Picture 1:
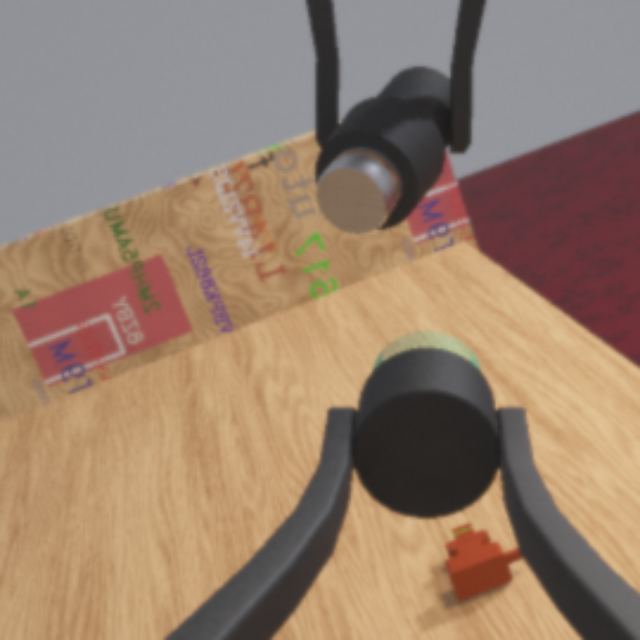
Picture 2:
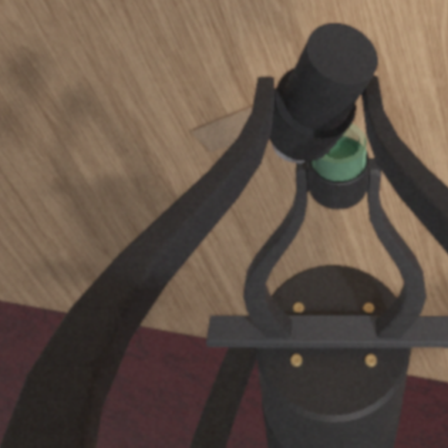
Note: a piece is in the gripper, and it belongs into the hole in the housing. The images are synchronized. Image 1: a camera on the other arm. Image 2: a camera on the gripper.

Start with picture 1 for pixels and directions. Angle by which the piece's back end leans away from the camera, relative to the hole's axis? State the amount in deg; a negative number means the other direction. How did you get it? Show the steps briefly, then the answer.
Tip at (350, 201)
30 mm back along its center line: (402, 134)
If it were straight, that would be at (360, 157)
The difference has a component of 29.4 px toward the camera
At about 4.8 px/mm, that's 29.4 / 4.8 = 6.1 mm
Its back end leans asin(6.1 / 30) = 12° that way, so its tip points away from the camera
Final answer: -12

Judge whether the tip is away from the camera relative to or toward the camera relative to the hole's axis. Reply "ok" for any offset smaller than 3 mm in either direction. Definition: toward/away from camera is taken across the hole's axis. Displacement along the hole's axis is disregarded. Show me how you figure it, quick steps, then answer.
Picture 1: tip at (350, 201), hole at (426, 382)
Picture 2: tip at (293, 141), hole at (339, 141)
Let g be the gap along the axis, d the offset away from picture 1's camera, and s the offset to the right in picture 1
s ≈ -15.7 mm
In picture 1 it looks 32.3 mm out along the axis: 0.45 g - 0.89 d - 0.08 s = 32.3
In picture 2 it looks -0.4 mm out along the axis: 0.64 g + 0.76 d + 0.1 s = -0.4
Solving: g = 27.0 mm, d = -21.2 mm
Final answer: Toward

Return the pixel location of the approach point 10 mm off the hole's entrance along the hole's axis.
(426, 356)

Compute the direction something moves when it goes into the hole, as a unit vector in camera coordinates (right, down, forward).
[0.00, 0.37, -0.93]

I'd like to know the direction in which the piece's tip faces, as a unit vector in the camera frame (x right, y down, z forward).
[-0.29, 0.51, -0.81]

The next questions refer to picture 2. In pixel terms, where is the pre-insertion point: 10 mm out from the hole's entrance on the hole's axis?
(339, 121)

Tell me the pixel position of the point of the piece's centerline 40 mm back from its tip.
(337, 63)

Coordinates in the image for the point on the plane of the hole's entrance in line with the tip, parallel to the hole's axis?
(295, 197)

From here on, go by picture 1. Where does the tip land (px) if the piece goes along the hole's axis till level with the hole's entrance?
(340, 253)

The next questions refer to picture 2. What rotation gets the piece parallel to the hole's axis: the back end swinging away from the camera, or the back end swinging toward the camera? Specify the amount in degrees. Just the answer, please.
Away, 11°
